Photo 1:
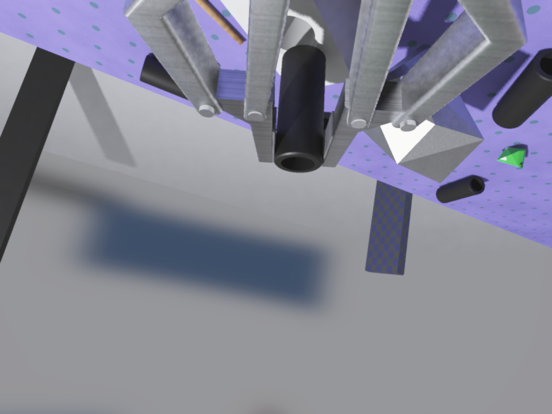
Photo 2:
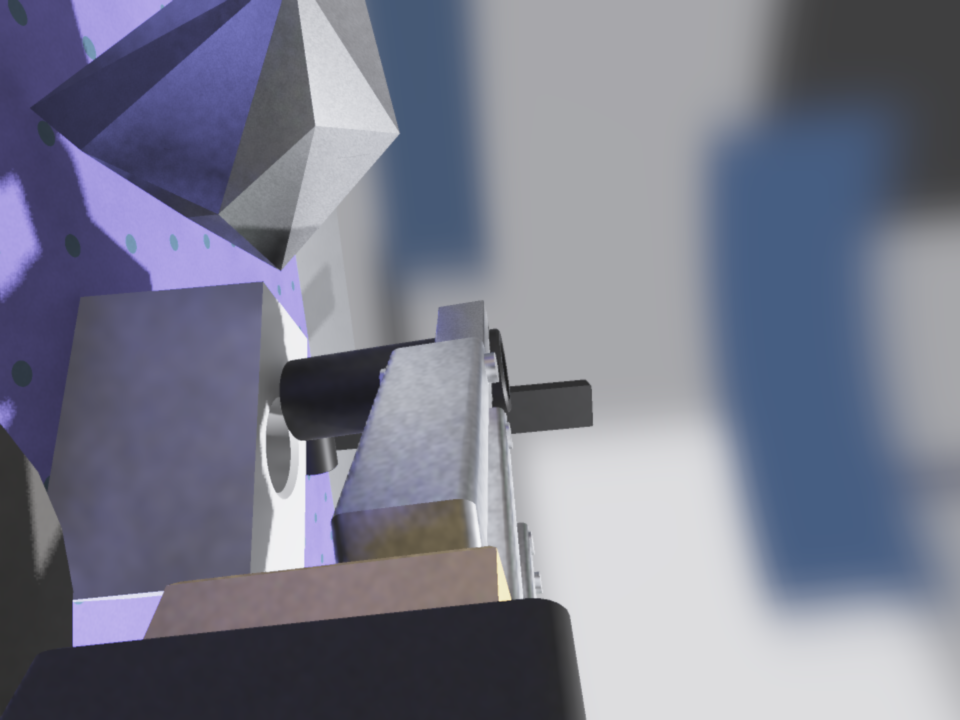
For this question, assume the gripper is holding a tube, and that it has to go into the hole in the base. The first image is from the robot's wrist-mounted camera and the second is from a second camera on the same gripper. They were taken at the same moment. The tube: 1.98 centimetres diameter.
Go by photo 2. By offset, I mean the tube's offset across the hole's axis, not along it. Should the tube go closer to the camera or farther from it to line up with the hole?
Closer
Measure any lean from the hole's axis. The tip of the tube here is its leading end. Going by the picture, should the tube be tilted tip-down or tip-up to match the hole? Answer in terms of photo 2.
tip-up
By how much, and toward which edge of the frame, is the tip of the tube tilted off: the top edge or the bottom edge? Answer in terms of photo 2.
3° toward the bottom edge
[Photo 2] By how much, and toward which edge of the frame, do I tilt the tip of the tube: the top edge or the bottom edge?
3° toward the top edge
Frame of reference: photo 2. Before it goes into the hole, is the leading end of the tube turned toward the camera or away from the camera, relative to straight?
away
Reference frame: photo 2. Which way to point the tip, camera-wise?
Toward the camera.
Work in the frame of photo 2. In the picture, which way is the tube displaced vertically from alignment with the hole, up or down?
Up
